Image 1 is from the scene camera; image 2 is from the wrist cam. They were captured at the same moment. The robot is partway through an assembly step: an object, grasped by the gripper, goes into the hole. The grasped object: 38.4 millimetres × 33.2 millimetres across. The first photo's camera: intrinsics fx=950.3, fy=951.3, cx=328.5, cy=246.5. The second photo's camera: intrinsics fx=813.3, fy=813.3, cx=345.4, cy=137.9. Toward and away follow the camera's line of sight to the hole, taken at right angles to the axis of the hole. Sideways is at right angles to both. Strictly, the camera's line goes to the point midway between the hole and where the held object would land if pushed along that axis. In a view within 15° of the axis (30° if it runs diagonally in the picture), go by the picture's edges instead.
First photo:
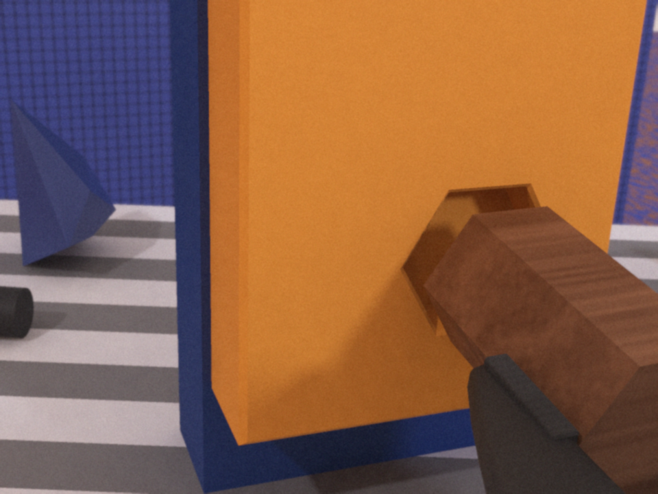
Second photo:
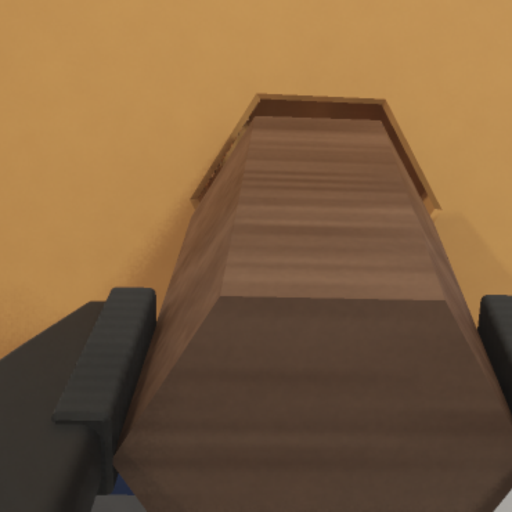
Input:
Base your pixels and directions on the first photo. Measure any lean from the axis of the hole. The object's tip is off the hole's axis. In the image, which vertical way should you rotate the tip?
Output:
Down
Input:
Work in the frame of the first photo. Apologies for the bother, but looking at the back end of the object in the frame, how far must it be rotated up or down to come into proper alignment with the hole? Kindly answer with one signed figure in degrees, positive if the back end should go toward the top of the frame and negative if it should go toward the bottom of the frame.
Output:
+4°
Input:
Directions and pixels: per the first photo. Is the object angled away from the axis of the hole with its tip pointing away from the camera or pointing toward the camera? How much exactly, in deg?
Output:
7 deg toward
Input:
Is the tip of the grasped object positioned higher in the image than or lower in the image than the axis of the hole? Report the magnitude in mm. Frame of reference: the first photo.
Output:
0 mm
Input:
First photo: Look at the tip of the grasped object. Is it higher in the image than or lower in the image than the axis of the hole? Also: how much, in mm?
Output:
0 mm
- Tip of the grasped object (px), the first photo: [497, 275]
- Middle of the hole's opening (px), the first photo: [482, 260]
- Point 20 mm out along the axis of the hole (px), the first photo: [526, 294]
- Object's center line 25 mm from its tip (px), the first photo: [559, 334]
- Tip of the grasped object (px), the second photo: [313, 219]
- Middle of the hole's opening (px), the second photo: [316, 205]
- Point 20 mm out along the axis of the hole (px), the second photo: [313, 238]
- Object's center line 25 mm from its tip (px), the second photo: [317, 293]
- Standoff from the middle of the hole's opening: 8 mm
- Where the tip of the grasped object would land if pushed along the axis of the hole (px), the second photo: [314, 207]
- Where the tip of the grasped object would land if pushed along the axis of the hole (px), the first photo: [481, 262]
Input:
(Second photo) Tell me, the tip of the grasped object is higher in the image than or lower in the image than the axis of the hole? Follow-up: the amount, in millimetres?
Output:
0 mm
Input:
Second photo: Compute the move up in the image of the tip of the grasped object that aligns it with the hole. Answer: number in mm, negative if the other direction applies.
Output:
0
